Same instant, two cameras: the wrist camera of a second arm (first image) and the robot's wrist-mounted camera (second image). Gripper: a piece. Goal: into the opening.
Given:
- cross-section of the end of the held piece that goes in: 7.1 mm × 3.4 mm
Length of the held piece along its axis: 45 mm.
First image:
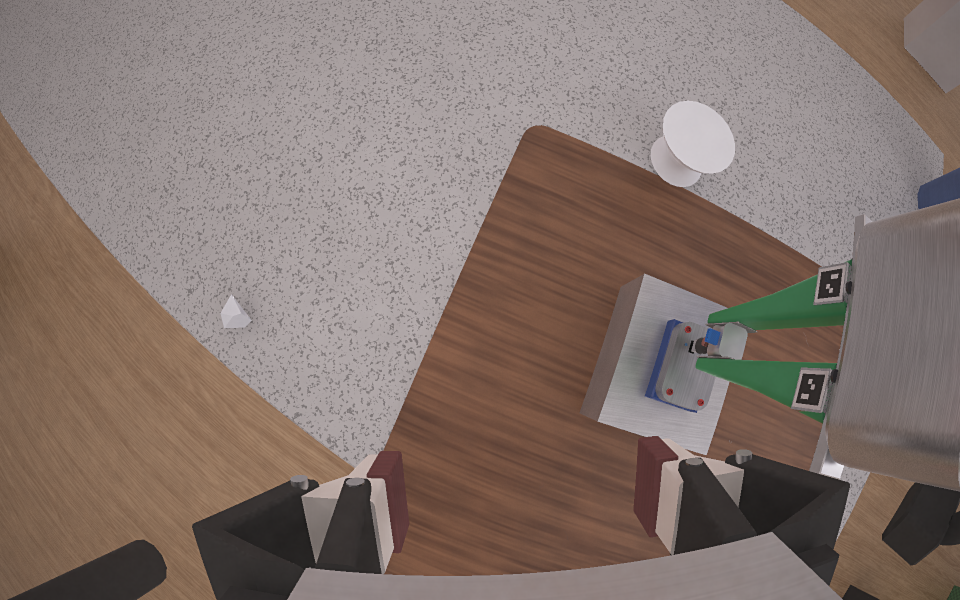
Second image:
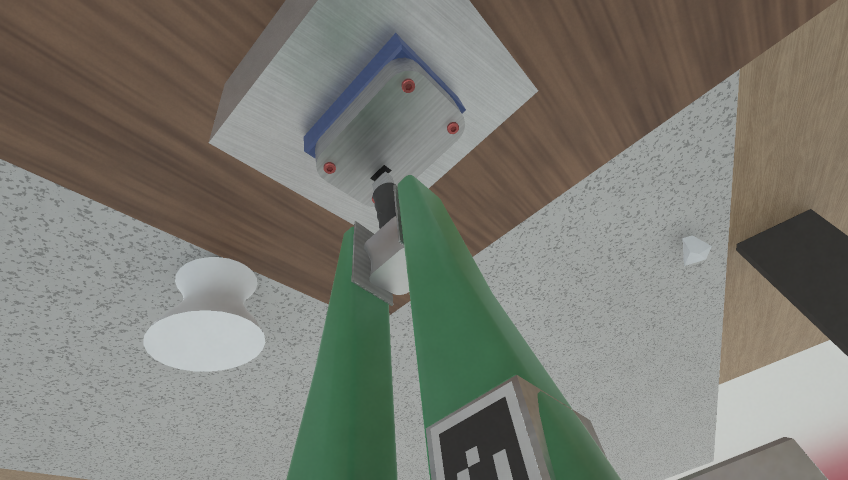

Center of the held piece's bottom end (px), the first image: [694, 346]
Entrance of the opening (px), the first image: [692, 347]
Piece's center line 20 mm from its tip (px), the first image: [710, 344]
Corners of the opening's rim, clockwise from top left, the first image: [691, 340], [696, 342], [693, 354], [688, 352]
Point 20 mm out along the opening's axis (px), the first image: [708, 345]
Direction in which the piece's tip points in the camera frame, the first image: [-0.01, 0.14, 0.99]
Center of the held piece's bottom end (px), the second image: [382, 179]
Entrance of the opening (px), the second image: [380, 174]
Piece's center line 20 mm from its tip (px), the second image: [391, 215]
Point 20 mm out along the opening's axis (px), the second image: [389, 209]
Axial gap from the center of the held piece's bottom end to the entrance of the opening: 3.3 mm
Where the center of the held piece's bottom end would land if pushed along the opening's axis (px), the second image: [380, 174]
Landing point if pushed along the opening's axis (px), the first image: [692, 346]
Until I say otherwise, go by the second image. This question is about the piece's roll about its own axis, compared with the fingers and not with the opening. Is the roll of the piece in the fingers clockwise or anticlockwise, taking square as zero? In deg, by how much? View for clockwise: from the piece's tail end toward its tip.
0°
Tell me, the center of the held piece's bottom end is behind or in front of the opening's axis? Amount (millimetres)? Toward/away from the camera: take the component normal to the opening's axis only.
0.1 mm behind
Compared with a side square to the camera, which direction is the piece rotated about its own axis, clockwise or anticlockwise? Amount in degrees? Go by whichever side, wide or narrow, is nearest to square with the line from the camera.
36° anticlockwise
